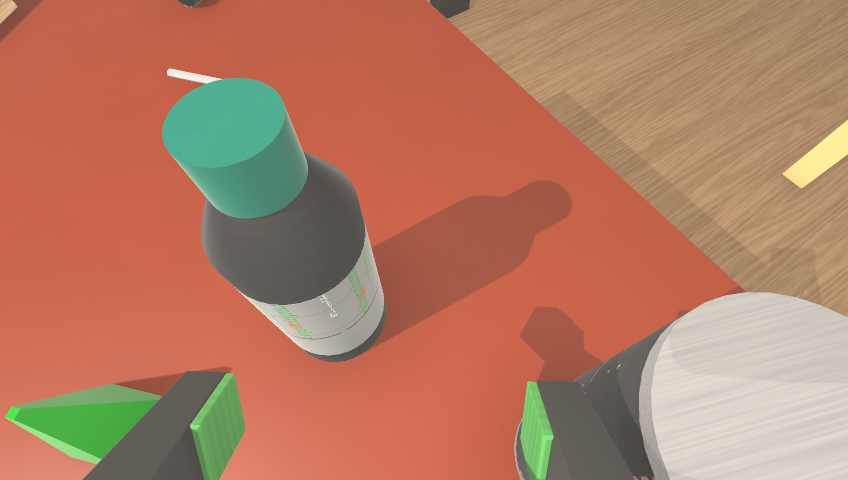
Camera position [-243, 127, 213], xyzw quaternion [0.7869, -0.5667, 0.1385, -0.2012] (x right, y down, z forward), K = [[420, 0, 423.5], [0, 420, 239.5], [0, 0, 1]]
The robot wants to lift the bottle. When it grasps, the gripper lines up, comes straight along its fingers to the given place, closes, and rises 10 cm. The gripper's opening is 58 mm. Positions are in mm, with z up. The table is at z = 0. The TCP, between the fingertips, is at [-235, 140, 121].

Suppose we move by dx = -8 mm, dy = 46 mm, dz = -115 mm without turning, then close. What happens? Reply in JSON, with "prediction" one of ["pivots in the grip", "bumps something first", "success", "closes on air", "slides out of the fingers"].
{"prediction": "closes on air"}

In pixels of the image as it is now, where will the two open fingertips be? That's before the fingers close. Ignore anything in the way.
[242, 419] and [368, 423]

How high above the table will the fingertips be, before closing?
7 mm

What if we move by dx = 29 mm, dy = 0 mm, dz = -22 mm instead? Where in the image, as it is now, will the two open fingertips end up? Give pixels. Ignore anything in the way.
[325, 308] and [530, 313]

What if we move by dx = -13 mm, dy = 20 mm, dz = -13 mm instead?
[157, 437] and [413, 445]
